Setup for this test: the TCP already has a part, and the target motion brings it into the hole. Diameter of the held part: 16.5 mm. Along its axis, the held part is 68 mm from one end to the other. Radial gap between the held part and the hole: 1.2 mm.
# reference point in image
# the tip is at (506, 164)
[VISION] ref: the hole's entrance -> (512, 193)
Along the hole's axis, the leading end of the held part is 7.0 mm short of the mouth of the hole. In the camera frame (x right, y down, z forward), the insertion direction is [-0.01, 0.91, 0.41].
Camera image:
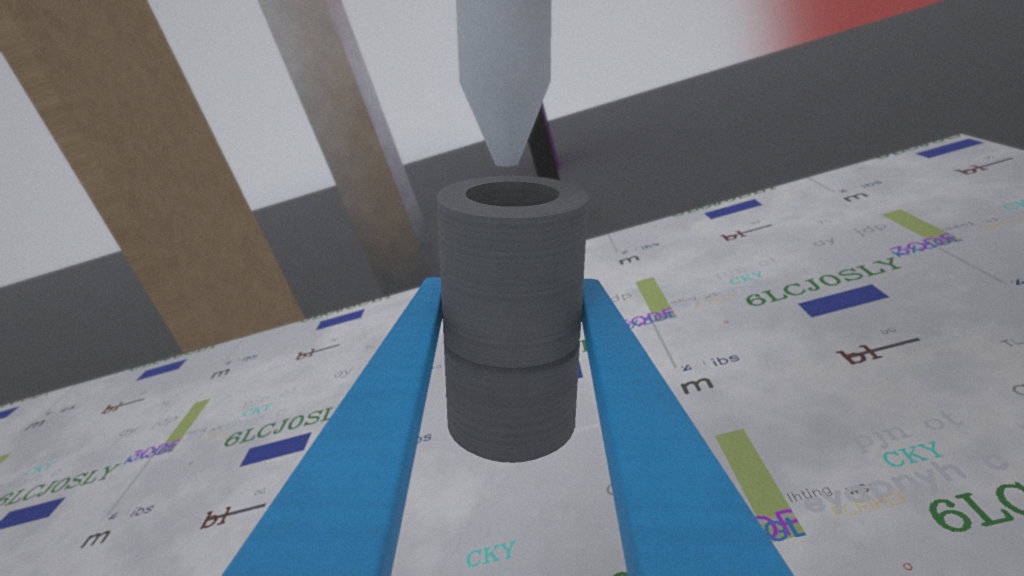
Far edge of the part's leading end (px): (506, 163)
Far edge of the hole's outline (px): (512, 181)
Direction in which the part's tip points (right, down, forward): [0.02, 0.95, 0.32]
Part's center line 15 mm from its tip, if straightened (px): (506, 80)
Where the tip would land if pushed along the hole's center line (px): (506, 200)
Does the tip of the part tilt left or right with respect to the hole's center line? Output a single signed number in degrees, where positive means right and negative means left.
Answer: 1
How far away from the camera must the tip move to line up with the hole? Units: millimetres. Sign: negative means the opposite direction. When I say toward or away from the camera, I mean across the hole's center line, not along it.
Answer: 5.6
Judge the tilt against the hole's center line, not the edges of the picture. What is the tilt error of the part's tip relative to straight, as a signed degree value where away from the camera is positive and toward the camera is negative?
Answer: -5°
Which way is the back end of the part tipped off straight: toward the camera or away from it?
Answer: The back end is tipped away from the camera.
